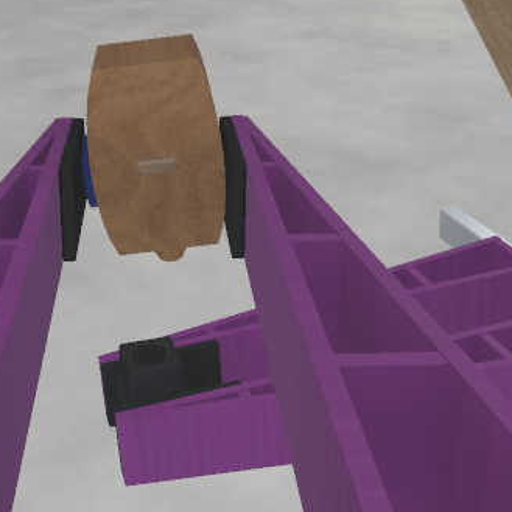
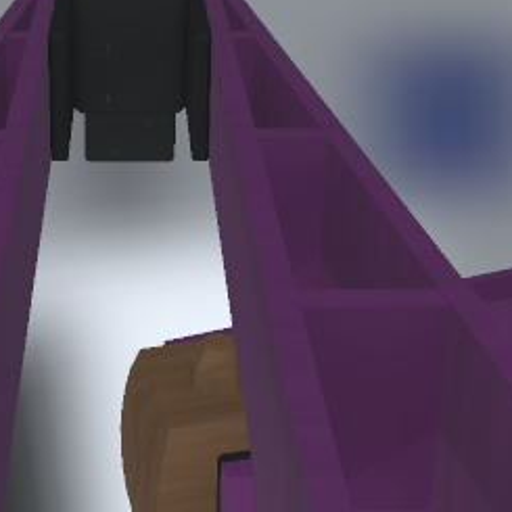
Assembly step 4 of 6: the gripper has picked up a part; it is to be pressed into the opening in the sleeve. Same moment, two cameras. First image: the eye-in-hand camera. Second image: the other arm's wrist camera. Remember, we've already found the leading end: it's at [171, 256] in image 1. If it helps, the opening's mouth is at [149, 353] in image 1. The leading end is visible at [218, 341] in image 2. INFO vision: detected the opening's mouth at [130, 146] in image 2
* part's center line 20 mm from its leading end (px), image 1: [158, 160]
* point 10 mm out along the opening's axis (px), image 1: [147, 312]
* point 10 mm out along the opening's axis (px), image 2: [130, 213]
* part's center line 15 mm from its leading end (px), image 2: [215, 428]
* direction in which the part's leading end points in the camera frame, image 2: [0.01, -0.94, -0.35]
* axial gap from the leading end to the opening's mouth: 28.5 mm
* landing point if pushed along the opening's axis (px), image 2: [222, 154]
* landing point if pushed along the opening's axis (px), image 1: [176, 383]
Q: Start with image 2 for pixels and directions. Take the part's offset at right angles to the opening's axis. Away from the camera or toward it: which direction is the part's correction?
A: Away from the camera.
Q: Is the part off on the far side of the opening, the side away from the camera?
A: No
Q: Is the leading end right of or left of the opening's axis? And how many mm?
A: 12.5 mm right
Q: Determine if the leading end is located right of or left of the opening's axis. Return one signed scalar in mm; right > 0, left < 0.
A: 12.5
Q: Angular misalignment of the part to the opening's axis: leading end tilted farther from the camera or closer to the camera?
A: closer
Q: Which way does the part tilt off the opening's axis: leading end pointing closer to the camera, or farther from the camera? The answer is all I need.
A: closer
